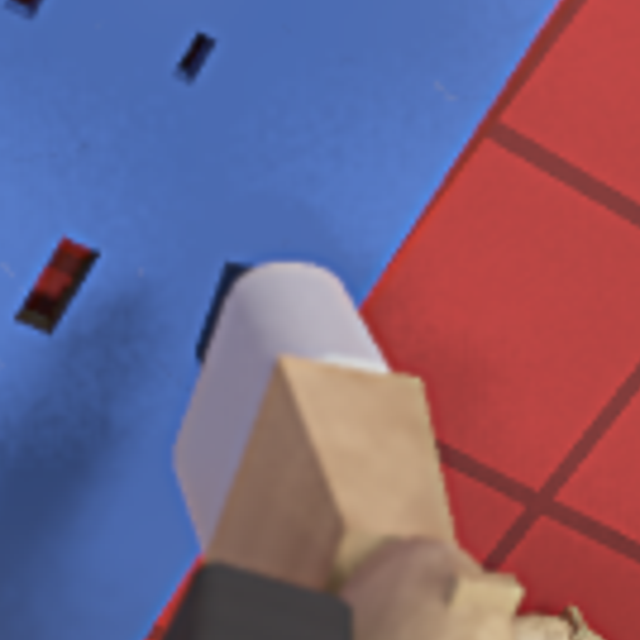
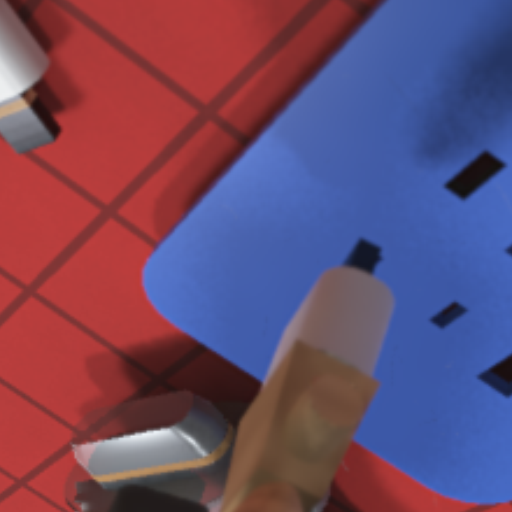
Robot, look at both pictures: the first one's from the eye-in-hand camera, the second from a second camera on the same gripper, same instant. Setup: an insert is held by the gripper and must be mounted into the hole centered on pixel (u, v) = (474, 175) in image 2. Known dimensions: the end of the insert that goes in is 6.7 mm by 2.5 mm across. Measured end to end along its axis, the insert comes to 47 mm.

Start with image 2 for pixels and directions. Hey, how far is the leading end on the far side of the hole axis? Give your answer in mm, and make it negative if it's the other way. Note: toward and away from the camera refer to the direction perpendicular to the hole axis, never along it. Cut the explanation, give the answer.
+5

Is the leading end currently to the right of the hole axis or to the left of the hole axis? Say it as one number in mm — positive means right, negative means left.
-10

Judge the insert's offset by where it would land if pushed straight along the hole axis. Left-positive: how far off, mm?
10 mm

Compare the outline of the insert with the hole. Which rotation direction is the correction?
Clockwise
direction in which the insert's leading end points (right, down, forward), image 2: [0.35, -0.62, 0.70]
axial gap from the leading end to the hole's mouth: 12 mm
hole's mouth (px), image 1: (56,286)
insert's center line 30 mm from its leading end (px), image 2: (273,494)
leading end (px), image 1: (228,308)
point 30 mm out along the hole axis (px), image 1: (99,554)

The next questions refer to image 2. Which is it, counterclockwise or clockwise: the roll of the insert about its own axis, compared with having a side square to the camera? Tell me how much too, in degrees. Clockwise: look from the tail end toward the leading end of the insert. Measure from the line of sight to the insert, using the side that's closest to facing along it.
clockwise, 10.1°
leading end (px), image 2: (358,260)

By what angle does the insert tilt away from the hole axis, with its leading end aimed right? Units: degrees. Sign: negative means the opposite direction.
+3.3
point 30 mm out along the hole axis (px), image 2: (436,388)
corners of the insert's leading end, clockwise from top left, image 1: (225,258), (262,265), (230,356), (193,350)
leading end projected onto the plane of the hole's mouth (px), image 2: (378,186)
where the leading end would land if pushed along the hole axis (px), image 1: (200,220)
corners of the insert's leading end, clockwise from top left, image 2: (360,236), (382,247), (356,284), (335,273)
